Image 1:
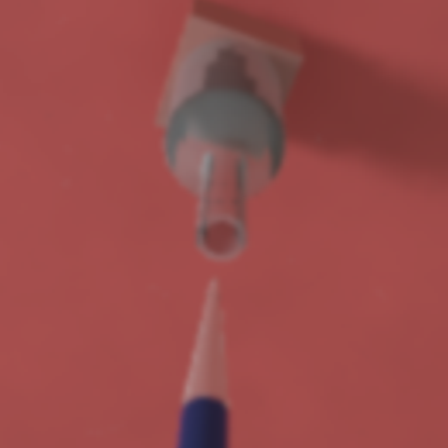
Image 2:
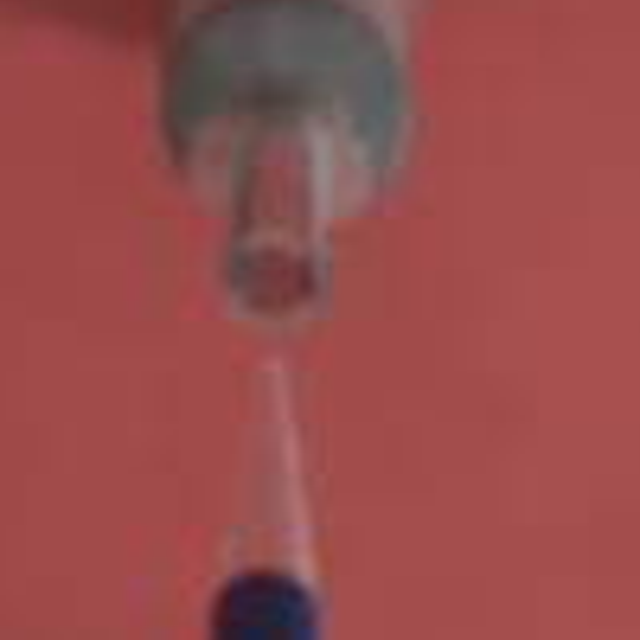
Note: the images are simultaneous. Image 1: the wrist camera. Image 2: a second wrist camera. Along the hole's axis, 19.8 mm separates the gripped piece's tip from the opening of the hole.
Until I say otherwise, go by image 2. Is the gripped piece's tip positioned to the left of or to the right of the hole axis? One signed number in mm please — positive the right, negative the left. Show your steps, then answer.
Leading end at (273, 363), hole at (270, 282)
Gap along the axis ≈ 19.8 mm
Pushed straight in, it lands at (278, 282)
Its miss has a component of 7.8 px to the right
Scale that way ≈ 9.5 px/mm
Offset = 7.8 / 9.5 = 0.8 mm
Answer: +0.8

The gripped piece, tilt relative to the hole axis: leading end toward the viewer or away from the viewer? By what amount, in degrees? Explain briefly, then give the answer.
If it were straight, the gripped piece would be seen about 26° from end-on
It's seen about 25° from end-on
Its rear end leans 26 - 25 = 1° toward the viewer, so its leading end points away from the viewer
Answer: 1 deg away
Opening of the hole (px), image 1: (221, 238)
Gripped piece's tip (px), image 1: (215, 280)
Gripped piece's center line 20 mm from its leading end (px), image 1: (211, 334)
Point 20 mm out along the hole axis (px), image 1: (219, 281)
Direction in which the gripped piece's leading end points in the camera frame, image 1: [0.00, -0.52, 0.86]
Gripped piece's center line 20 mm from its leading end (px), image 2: (269, 461)
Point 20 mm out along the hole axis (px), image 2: (264, 364)
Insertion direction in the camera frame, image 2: [-0.03, -0.54, 0.84]
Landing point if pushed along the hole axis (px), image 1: (217, 237)
